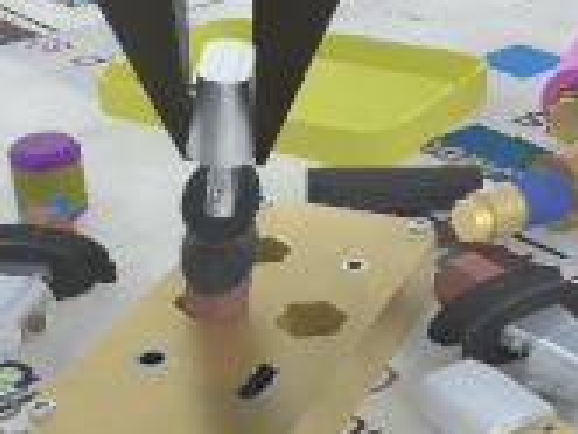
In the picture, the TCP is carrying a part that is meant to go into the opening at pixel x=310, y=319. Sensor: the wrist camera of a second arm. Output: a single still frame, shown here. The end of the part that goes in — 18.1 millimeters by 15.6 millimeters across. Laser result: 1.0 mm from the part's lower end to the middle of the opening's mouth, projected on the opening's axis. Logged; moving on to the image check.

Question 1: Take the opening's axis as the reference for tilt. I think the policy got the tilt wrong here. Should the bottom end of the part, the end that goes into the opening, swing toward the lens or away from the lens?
toward
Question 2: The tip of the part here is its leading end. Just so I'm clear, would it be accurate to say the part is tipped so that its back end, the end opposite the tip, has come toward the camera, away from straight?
Yes
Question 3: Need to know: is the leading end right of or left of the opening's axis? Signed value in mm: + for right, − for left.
-22.6
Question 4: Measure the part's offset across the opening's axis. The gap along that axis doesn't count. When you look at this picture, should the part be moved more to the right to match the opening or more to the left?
right
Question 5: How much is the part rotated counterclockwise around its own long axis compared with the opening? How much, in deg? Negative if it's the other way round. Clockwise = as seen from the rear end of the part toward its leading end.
+21
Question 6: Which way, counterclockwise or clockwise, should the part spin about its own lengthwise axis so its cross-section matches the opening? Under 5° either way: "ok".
clockwise
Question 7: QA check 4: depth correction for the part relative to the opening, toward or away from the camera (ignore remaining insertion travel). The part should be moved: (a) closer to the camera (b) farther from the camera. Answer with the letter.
a
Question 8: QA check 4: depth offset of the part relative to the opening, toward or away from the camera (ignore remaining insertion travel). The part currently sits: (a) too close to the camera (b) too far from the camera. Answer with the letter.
b
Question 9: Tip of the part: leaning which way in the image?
Left
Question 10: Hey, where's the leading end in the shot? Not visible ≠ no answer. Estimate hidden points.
(217, 305)
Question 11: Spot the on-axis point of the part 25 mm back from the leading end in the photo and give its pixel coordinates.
(221, 214)
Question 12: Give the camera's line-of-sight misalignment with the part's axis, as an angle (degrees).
59
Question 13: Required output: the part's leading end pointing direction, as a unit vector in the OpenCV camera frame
[-0.06, 0.80, 0.59]
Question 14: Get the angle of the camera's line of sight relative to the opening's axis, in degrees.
60
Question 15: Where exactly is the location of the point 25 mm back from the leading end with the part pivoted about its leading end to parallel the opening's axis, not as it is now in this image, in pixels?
(211, 212)
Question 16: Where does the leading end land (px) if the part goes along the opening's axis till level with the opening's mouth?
(218, 308)
